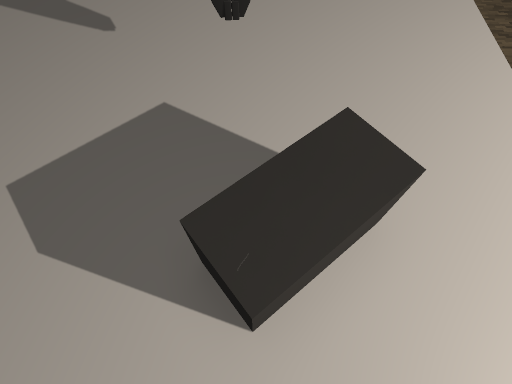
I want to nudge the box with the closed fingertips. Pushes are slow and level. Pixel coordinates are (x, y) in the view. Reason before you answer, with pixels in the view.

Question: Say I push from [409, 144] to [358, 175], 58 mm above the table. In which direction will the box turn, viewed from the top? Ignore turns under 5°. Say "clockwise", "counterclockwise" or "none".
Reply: Center of mass: [299, 222]
The line of the push goes through the center of mass.
That leaves almost no lever to turn it.
Answer: none
